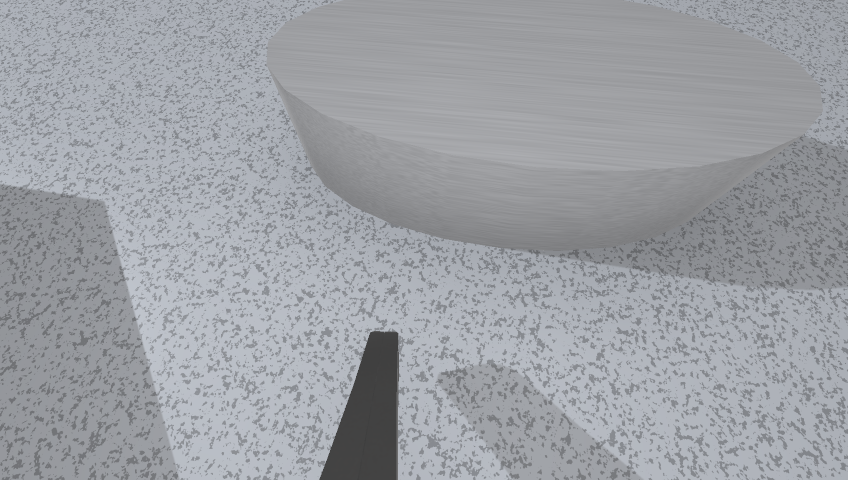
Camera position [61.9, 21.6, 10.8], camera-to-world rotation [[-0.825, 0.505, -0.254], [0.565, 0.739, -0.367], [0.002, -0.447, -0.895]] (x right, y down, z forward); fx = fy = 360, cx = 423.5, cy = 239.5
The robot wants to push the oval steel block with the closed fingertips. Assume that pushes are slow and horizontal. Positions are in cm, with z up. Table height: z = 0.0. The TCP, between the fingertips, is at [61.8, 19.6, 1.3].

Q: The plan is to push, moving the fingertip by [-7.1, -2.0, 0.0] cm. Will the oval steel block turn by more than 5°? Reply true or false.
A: true

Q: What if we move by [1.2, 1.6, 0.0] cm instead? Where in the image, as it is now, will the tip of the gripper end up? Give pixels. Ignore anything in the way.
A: [377, 431]
